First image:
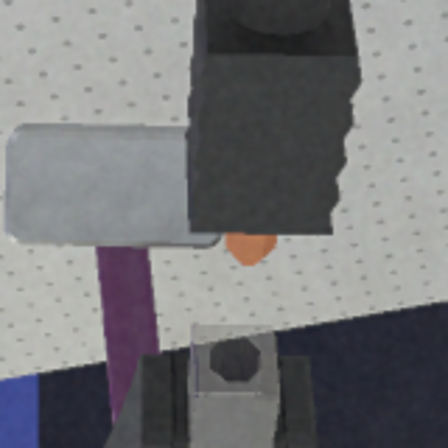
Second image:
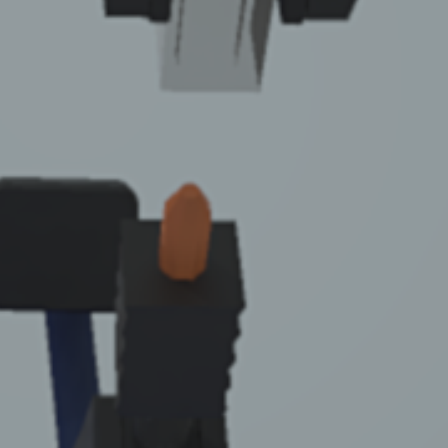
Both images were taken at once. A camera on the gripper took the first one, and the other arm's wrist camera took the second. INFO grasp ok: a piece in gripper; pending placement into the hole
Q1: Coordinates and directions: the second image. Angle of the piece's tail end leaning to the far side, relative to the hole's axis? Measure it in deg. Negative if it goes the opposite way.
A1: 0
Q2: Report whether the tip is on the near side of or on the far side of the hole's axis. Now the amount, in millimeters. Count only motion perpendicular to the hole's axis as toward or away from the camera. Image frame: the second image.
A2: 0 mm
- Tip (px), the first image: (247, 258)
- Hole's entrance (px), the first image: (235, 359)
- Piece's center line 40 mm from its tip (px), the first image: (275, 29)
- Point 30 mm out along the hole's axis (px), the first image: (252, 222)
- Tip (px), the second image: (190, 190)
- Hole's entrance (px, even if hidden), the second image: (205, 60)
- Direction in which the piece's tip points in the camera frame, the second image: [0.02, -0.73, -0.68]
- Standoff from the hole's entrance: 23 mm
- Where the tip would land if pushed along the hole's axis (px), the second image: (205, 60)
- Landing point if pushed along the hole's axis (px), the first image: (235, 359)
